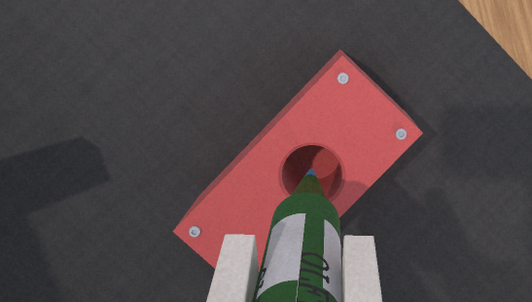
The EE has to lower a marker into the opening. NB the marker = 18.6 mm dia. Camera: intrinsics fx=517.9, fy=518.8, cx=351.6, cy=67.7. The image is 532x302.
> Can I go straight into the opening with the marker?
Not yet. Tilt the marker's back end 5° nearer to the camera, pivoting on its leading end. Move the marker 2.1 mm further from the camera. Then push it straight in.
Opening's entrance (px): [311, 175]
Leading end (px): [311, 171]
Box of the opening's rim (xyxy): [281, 146, 342, 205]
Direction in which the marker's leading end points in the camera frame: [-0.04, -0.19, 0.98]
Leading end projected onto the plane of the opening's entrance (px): [311, 169]
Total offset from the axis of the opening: 2.2 mm
